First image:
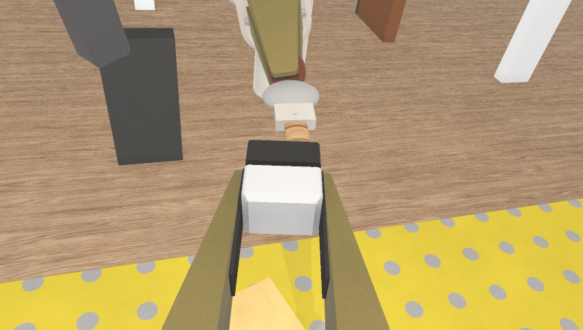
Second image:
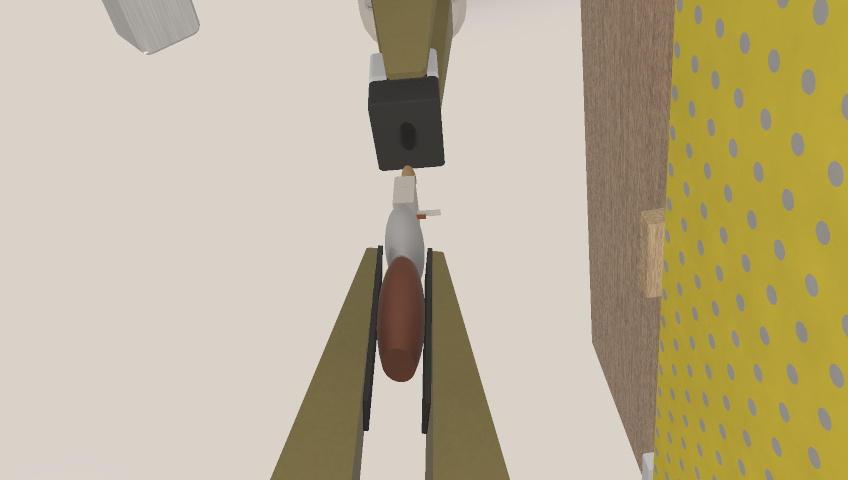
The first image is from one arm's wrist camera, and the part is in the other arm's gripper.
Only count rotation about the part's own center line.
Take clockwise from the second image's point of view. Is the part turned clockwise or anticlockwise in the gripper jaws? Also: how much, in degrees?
Anticlockwise, 8°

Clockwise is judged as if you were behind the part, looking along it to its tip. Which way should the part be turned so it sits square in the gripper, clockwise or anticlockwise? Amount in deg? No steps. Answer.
Clockwise, 8°

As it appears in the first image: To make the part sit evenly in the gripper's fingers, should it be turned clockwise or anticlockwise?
Anticlockwise

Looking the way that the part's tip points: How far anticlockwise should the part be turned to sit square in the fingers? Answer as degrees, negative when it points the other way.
-8
